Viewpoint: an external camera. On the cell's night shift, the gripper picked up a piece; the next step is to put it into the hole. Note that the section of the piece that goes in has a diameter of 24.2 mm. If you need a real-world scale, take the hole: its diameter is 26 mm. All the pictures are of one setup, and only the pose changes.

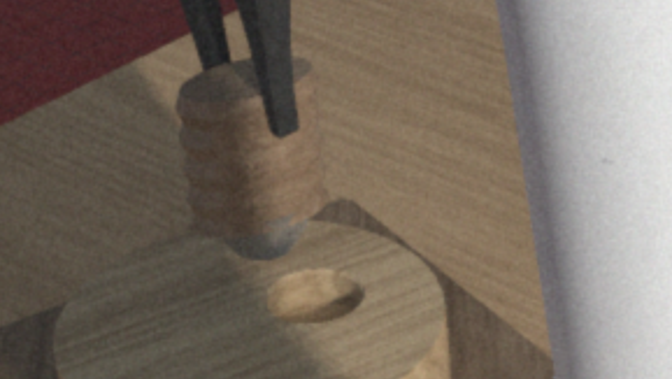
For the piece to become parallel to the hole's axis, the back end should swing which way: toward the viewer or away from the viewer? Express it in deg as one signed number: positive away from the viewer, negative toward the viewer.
-2.2
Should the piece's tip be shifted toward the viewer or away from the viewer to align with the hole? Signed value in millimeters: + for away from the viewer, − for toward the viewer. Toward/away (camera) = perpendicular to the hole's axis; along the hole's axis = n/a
-7.5
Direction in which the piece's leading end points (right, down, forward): [-0.02, 0.83, 0.56]
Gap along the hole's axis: 13.3 mm

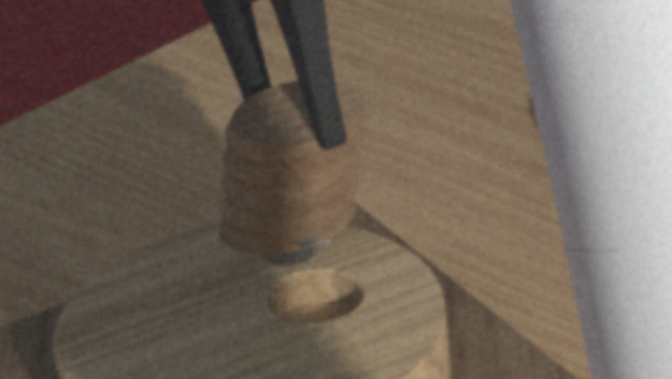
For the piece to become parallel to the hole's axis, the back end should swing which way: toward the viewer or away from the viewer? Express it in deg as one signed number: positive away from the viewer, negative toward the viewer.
15.7
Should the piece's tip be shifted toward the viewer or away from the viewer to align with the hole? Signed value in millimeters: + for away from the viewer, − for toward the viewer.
-12.0
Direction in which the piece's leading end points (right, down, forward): [-0.21, 0.63, 0.75]
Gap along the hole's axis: 10.0 mm

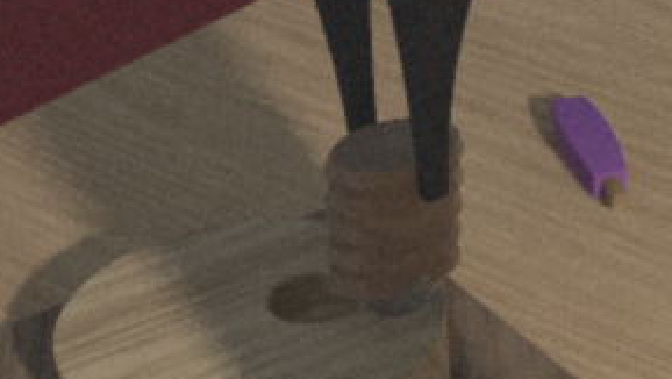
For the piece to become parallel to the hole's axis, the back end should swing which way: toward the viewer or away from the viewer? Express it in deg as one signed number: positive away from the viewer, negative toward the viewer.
4.2
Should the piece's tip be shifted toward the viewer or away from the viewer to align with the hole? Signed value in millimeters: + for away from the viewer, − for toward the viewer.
7.2
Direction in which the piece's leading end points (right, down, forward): [-0.11, 0.77, 0.63]
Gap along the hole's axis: 1.1 mm

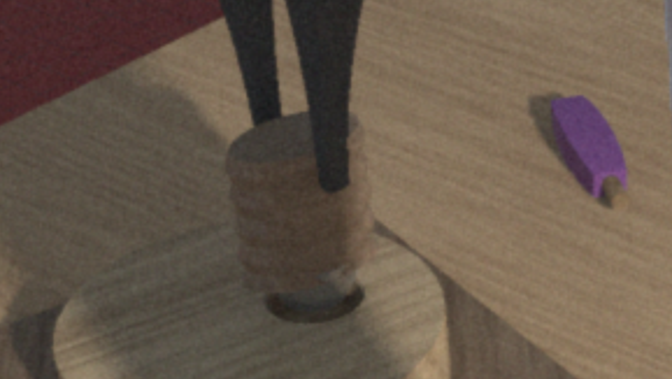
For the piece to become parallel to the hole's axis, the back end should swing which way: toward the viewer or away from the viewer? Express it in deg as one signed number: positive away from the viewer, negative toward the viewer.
0.0
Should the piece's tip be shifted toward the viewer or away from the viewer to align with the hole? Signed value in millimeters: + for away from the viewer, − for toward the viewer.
0.0
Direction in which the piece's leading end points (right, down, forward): [0.00, 0.81, 0.59]
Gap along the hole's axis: 0.1 mm

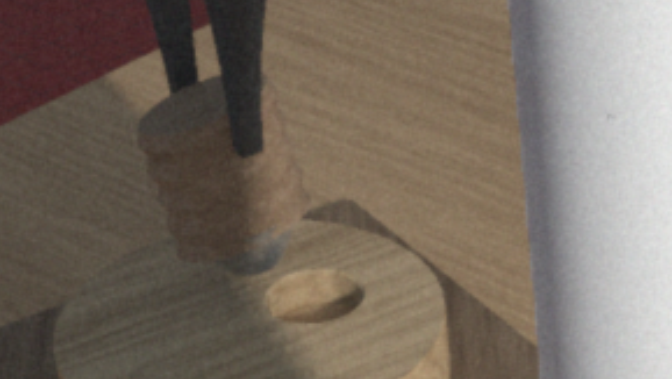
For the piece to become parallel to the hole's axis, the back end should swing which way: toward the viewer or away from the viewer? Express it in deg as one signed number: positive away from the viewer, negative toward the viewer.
0.8
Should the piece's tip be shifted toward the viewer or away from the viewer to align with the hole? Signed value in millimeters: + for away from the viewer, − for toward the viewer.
-8.5
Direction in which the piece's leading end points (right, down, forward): [0.14, 0.77, 0.62]
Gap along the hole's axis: 9.0 mm

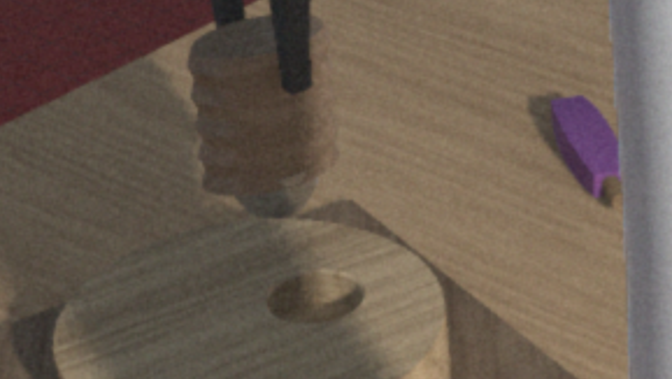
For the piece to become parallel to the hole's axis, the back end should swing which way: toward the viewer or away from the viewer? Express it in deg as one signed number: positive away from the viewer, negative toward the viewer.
-1.8
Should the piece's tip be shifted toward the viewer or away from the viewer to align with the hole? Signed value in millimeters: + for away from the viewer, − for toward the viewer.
-13.8
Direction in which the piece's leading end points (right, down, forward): [-0.02, 0.83, 0.56]
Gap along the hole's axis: 22.2 mm
